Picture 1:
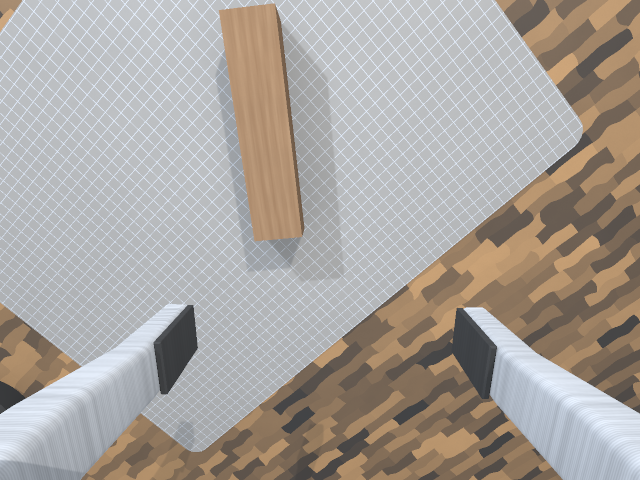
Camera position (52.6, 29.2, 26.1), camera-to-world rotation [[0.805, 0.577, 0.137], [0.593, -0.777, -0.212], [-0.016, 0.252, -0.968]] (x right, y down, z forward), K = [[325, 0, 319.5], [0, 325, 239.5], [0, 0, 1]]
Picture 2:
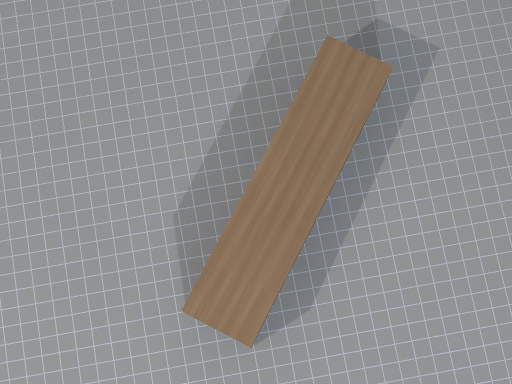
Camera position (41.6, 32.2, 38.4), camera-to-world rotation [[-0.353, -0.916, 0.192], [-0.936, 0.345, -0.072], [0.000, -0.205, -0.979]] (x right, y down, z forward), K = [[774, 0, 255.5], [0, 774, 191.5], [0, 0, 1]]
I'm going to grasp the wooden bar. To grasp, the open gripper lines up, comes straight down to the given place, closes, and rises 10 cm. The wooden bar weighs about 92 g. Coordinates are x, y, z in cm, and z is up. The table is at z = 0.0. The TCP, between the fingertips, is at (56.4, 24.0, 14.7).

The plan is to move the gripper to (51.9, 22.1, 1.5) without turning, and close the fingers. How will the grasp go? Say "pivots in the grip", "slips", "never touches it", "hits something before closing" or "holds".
holds

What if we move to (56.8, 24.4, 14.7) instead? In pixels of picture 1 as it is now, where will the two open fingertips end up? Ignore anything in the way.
(209, 323) and (468, 326)

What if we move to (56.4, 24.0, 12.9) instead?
(212, 305) and (437, 308)

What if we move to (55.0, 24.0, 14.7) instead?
(165, 307) and (426, 310)

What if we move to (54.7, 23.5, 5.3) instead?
(224, 246) and (375, 247)

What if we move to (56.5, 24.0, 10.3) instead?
(229, 284) and (421, 286)

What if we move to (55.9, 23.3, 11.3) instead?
(206, 295) and (409, 297)

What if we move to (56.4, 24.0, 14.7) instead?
(194, 325) and (452, 328)
